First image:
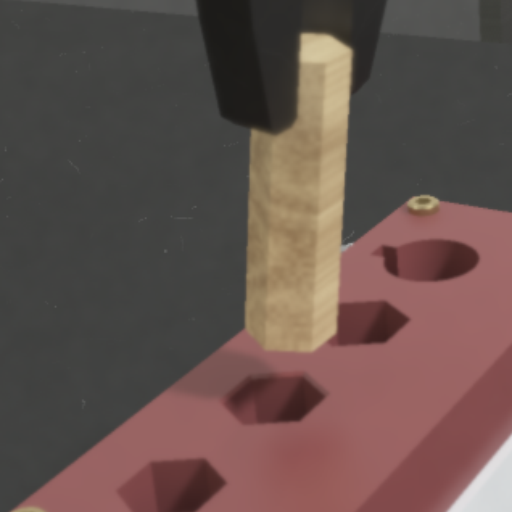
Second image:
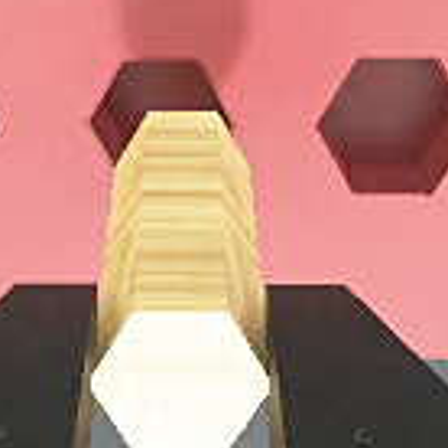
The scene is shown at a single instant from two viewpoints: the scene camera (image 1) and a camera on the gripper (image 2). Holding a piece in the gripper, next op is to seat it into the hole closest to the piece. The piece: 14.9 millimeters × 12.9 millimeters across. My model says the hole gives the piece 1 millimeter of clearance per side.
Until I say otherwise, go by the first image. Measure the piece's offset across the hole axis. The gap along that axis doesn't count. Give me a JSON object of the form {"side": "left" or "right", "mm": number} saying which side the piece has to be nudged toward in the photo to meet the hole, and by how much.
{"side": "left", "mm": 3.8}
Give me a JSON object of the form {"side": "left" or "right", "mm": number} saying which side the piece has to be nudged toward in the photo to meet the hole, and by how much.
{"side": "left", "mm": 3.8}
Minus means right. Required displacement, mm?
3.8 mm
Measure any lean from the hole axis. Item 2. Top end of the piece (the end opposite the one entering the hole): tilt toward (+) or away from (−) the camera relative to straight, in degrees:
2°
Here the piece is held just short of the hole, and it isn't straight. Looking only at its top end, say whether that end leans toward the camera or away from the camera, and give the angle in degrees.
Toward the camera, 2°
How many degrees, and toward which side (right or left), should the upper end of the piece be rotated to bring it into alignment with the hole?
7° to the left
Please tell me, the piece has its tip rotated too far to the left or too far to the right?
Too far to the left.
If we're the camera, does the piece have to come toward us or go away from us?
toward us
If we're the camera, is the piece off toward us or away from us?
away from us
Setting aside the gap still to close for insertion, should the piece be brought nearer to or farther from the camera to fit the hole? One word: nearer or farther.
nearer
